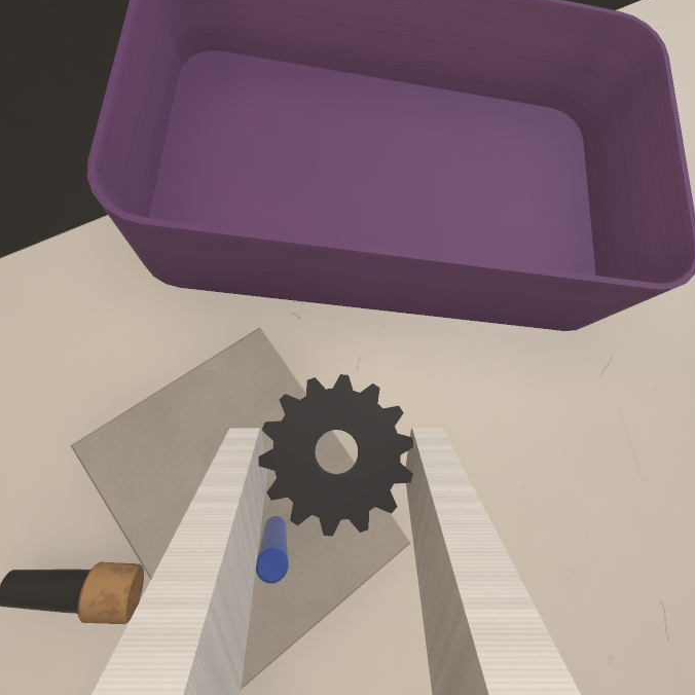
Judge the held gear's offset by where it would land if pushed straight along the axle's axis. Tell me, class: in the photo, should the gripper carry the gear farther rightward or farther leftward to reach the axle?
It should carry it farther leftward.
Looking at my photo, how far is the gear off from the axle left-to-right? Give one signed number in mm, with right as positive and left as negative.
+14.6 mm
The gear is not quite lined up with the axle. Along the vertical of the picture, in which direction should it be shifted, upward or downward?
Downward
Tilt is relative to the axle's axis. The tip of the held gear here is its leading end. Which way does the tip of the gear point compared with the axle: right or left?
Right
